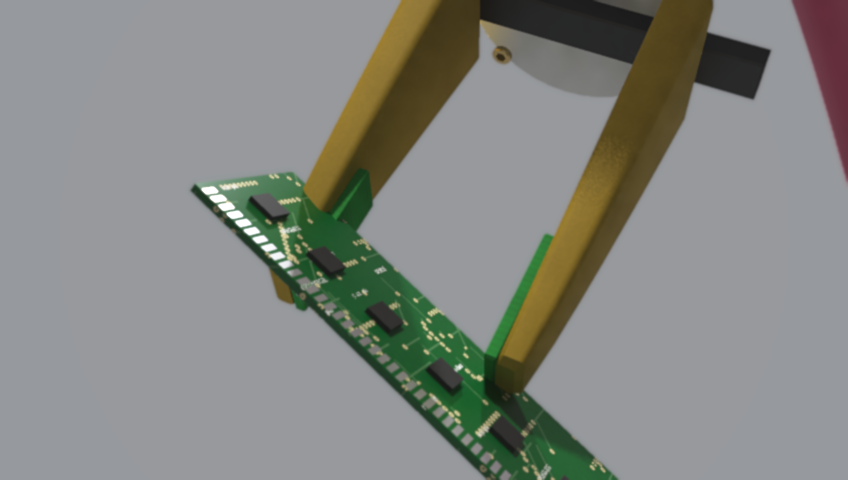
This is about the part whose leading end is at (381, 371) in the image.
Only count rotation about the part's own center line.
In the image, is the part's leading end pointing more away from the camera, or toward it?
toward

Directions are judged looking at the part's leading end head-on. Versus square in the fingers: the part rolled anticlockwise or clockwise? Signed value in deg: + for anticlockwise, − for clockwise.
-23

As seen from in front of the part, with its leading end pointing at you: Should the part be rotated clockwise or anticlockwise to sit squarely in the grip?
anticlockwise
